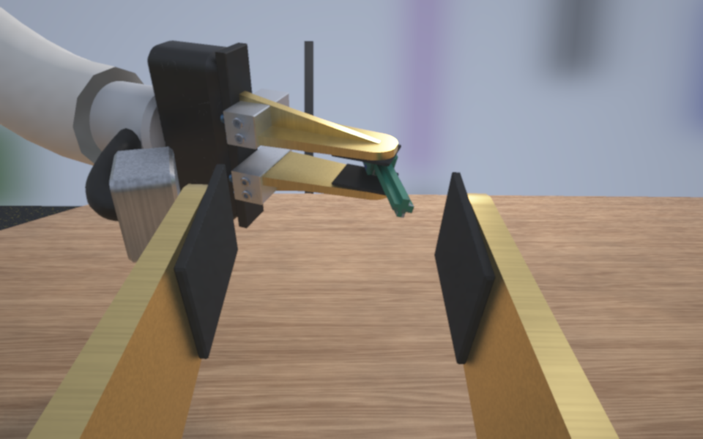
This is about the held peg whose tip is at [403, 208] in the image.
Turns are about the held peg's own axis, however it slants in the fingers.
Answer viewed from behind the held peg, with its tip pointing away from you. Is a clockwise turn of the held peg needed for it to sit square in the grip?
yes
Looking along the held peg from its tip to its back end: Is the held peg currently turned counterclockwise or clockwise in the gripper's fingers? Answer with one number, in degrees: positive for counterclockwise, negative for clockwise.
-14
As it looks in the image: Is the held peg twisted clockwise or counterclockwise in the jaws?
clockwise
